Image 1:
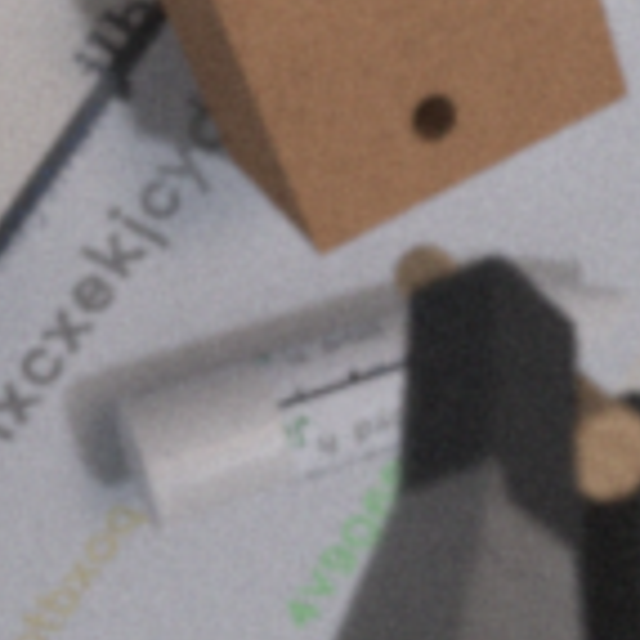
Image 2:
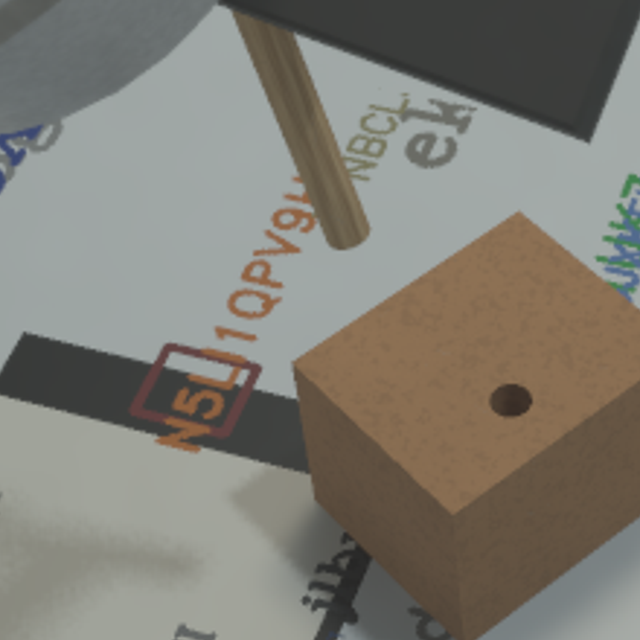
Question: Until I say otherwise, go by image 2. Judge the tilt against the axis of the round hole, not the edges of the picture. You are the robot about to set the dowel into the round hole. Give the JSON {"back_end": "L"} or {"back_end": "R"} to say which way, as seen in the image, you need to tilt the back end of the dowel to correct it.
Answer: {"back_end": "R"}
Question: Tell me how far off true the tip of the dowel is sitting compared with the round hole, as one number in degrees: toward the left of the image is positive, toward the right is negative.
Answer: -12°
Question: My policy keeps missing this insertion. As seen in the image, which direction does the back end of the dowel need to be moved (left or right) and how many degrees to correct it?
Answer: Right, 12 degrees
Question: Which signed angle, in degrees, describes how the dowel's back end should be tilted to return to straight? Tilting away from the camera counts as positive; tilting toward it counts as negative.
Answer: -7°
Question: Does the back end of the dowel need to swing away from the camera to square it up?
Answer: No
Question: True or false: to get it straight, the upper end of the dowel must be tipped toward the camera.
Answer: True
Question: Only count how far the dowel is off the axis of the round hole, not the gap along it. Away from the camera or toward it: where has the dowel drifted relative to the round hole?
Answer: Toward it
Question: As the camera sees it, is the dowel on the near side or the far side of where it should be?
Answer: the near side
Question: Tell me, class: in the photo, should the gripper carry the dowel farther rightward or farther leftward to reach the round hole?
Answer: It should carry it farther rightward.
